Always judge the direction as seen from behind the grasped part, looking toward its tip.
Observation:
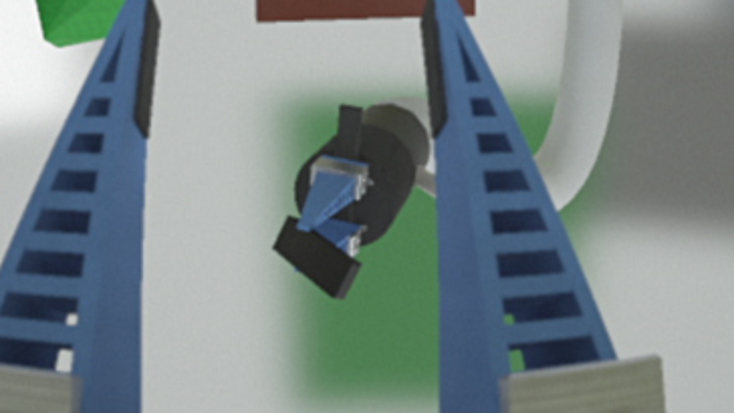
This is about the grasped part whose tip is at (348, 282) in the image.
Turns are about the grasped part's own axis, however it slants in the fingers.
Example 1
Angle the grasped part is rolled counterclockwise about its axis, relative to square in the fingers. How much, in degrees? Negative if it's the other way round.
26
